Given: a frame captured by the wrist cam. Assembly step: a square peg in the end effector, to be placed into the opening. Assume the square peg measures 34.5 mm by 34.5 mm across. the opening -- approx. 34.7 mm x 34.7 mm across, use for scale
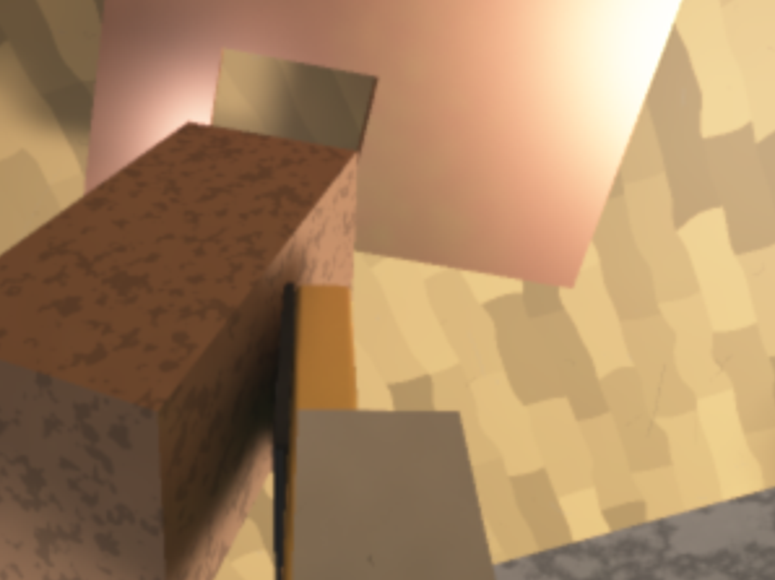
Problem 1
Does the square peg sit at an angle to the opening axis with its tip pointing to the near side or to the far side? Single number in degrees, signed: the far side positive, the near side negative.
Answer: 1
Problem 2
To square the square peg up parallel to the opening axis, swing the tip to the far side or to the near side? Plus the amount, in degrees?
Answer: 1° to the near side
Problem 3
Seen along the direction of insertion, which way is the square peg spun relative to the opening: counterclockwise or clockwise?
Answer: It's spun counterclockwise.
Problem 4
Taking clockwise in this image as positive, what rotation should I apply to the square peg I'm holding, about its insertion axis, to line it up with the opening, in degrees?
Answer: +11°
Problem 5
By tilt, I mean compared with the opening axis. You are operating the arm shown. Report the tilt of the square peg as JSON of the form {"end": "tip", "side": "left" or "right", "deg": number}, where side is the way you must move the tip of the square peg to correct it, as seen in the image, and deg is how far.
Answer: {"end": "tip", "side": "left", "deg": 21}
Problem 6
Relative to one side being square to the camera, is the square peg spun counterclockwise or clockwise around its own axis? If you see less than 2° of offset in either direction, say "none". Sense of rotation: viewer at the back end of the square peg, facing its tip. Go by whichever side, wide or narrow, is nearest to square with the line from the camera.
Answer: Counterclockwise
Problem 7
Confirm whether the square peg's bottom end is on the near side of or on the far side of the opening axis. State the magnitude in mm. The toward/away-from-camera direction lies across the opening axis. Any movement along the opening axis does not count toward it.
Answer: 4.5 mm to the far side
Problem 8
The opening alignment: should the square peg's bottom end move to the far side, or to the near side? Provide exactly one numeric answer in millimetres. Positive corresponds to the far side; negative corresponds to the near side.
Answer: -4.5
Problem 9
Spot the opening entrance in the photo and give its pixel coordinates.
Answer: [286, 132]
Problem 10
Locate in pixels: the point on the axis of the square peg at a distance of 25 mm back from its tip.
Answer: [206, 290]
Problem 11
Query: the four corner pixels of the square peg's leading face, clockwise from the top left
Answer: [188, 121], [357, 150], [351, 316], [193, 275]
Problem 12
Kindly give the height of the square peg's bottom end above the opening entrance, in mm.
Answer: 27.4
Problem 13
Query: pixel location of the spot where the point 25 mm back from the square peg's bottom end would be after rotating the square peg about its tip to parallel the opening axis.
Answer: [259, 305]
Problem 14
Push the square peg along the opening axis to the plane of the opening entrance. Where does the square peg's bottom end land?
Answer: [277, 149]
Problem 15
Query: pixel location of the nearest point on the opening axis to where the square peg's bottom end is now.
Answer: [280, 198]
